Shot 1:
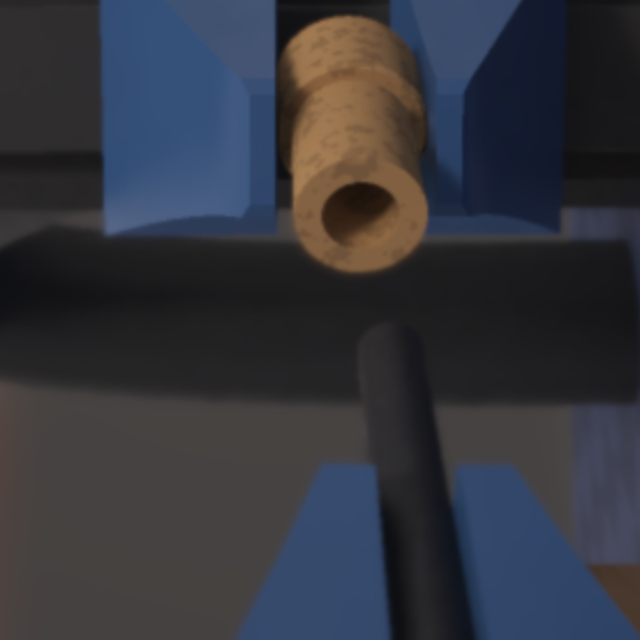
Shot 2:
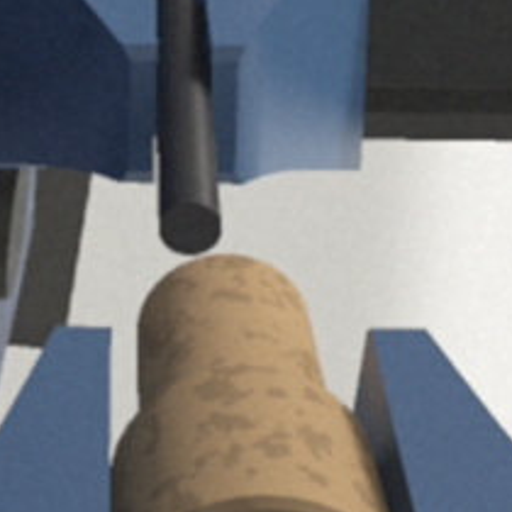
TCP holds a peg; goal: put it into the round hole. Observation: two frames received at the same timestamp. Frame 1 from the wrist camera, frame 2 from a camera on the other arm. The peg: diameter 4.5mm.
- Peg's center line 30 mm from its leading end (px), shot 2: [179, 32]
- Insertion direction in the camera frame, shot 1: [0.00, -0.44, 0.90]
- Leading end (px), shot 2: [190, 229]

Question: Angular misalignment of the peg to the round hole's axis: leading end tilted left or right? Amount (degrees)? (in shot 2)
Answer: Left, 1.5°

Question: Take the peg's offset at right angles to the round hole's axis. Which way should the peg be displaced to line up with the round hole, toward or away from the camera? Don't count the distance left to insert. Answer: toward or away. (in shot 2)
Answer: toward

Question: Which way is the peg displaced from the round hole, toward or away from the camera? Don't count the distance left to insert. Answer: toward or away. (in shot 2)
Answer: away
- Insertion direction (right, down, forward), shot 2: [0.02, 0.31, -0.95]
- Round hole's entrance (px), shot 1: [360, 215]
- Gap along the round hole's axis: 15.3 mm

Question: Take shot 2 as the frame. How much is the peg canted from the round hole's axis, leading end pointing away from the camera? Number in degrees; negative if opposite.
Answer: 7.0

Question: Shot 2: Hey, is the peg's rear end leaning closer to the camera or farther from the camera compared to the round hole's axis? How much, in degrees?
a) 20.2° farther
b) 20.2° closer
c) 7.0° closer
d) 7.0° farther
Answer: c
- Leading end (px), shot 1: [390, 351]
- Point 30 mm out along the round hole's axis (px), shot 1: [388, 489]
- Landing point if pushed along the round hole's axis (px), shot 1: [376, 230]
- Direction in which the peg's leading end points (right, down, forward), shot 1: [0.01, -0.33, 0.95]
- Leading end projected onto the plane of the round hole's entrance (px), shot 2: [201, 351]
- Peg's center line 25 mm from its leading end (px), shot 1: [423, 603]
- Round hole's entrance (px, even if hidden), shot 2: [223, 331]

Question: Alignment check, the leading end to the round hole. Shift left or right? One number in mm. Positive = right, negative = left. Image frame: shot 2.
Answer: 1.4
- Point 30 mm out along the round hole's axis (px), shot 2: [197, 126]
